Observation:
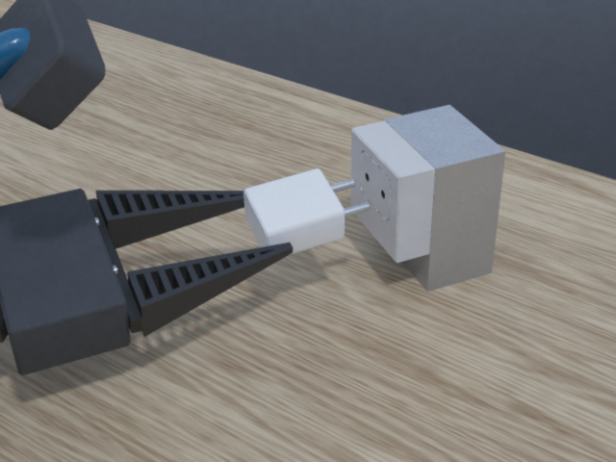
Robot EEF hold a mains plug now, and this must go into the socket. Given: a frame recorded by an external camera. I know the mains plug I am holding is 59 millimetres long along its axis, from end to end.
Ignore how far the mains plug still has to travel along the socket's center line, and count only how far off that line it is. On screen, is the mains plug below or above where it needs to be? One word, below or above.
below
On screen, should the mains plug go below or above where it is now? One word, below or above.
above
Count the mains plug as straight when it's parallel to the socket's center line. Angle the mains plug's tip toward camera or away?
away
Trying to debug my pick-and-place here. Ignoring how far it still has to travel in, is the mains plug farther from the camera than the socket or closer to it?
Closer
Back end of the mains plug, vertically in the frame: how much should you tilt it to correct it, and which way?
2°, up
